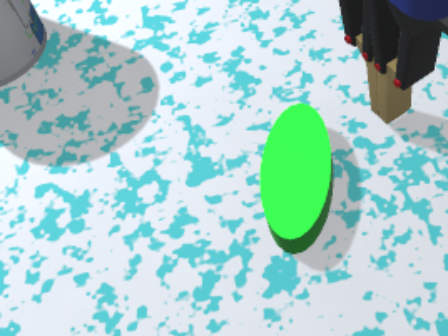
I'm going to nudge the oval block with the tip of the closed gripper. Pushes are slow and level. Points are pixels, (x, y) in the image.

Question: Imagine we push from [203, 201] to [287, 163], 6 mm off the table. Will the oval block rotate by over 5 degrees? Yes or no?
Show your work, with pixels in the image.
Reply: In the image, it goes mostly right.
The center of mass is at [297, 175].
The push's line passes above the center of mass.
Pushing right, above the center of mass, turns it clockwise.
Answer: Yes
